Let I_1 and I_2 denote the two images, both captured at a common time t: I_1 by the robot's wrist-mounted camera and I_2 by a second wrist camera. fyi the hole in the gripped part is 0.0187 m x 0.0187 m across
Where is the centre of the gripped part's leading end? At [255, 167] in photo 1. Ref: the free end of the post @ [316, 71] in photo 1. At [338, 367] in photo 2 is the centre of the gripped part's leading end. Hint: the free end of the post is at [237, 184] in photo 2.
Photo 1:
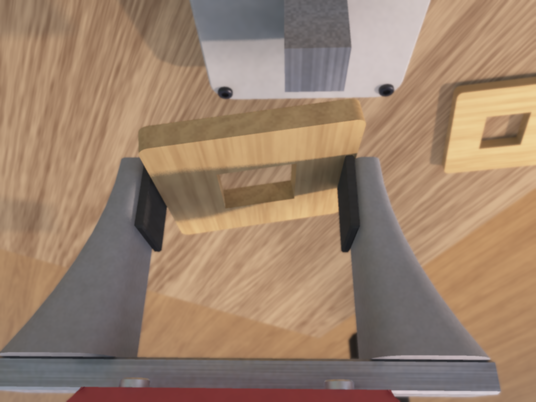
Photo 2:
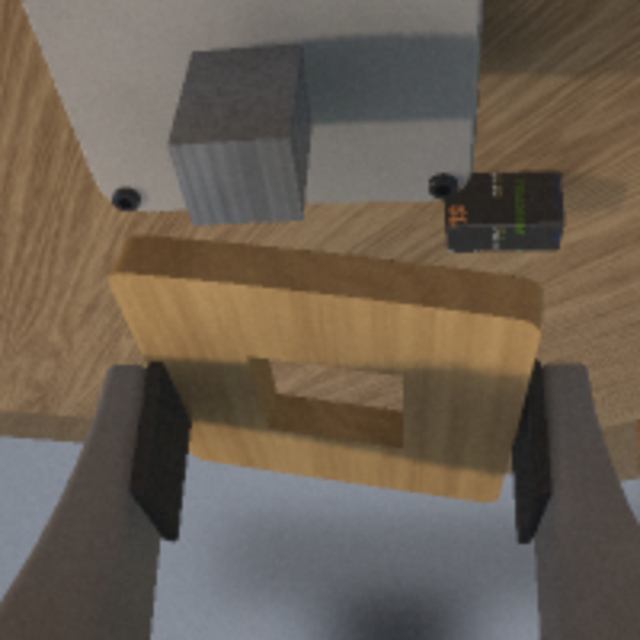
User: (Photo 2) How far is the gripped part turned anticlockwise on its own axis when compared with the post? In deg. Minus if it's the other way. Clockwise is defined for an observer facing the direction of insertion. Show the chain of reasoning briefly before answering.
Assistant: Across its leading end, its midline runs from [167, 345] to [520, 392]
Matched to the post, that would run from [168, 347] to [520, 390]
So it's rolled about 1° clockwise
Answer: -1
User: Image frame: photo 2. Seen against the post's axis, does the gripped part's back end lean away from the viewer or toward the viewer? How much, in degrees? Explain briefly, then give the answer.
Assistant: If it were straight, the gripped part would be seen about 58° from end-on
It's seen about 60° from end-on
Its back end leans 60 - 58 = 2° away from the viewer, so its leading end points toward the viewer
Answer: away, 2 degrees
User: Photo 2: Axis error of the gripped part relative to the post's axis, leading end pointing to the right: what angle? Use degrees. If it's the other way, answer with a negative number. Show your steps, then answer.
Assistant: Leading end at [338, 367]
10 mm back along its center line: [322, 435]
If it were straight, that would be at [335, 435]
The difference has a component of 12.6 px to the left
At about 8.07 px/mm, that's 12.6 / 8.07 = 1.6 mm
Its back end leans asin(1.6 / 10) = 9° that way, so its leading end points to the right
Answer: 9
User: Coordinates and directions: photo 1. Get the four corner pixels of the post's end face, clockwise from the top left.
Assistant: [284, 48], [351, 47], [344, 91], [284, 92]
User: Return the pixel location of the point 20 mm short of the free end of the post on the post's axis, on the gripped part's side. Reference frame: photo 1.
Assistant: [318, 129]
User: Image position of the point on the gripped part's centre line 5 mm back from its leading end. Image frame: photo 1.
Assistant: [258, 185]
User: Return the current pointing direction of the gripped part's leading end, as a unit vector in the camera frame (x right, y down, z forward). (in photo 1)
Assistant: [-0.15, -0.89, 0.43]
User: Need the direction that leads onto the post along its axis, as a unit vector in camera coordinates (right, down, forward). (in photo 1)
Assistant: [0.01, -0.90, 0.43]
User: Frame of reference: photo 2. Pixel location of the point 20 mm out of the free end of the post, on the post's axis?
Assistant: [221, 288]
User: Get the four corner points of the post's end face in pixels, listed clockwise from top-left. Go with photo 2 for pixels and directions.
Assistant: [167, 146], [289, 138], [303, 221], [192, 225]
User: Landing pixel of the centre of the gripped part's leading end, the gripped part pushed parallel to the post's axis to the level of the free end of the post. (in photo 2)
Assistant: [347, 185]
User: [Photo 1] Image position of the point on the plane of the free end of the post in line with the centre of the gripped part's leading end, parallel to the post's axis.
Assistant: [258, 69]
